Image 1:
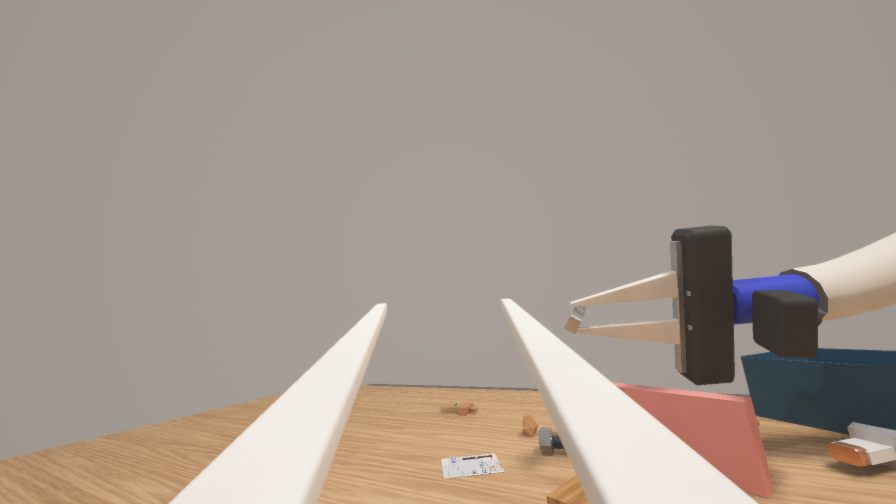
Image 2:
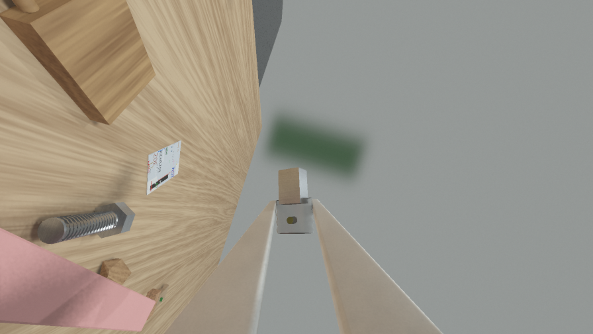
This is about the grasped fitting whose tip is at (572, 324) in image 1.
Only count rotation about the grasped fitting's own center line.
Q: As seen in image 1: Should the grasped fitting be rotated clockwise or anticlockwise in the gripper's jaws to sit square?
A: anticlockwise
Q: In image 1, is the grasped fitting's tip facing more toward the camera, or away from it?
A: toward
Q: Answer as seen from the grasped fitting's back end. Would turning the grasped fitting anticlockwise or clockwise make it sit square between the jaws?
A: clockwise
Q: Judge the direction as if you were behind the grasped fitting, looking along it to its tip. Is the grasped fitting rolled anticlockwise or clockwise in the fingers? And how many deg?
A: 29° anticlockwise
